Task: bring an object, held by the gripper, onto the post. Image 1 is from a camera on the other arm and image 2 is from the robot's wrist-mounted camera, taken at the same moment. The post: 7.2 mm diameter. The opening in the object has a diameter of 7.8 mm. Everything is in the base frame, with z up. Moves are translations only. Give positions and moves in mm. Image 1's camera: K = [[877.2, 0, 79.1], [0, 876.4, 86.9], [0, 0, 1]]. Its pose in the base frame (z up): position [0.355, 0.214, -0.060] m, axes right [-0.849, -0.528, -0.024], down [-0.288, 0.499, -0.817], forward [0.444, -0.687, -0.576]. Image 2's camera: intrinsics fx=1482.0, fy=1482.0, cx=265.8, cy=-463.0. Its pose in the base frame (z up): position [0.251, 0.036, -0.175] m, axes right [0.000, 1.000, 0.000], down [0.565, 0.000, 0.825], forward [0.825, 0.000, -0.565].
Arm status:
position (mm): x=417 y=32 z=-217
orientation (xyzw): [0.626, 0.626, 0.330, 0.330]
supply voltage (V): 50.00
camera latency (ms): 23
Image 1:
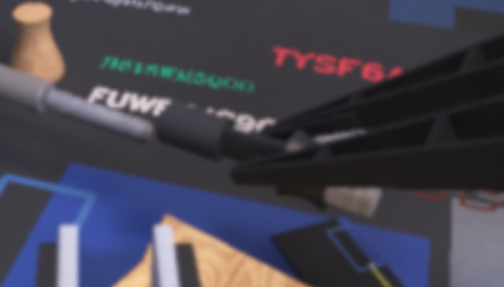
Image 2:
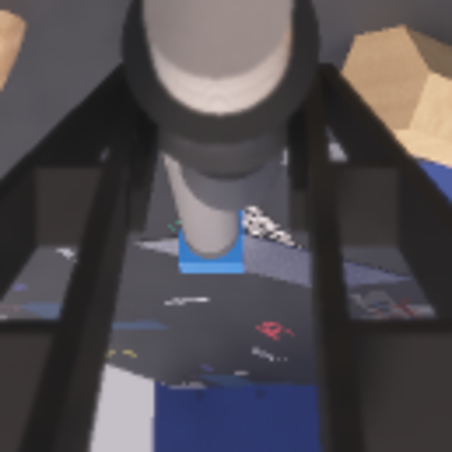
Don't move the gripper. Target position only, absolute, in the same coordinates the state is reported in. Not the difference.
x=417 y=32 z=-217
